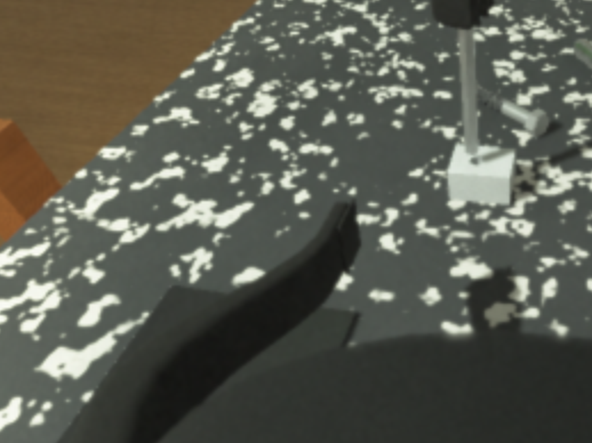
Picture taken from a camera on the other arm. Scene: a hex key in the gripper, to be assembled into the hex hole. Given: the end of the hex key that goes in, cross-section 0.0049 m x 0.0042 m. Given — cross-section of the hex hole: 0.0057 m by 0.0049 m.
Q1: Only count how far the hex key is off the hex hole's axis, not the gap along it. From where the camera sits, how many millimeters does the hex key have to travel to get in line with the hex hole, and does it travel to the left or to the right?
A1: 1.7 mm, to the right
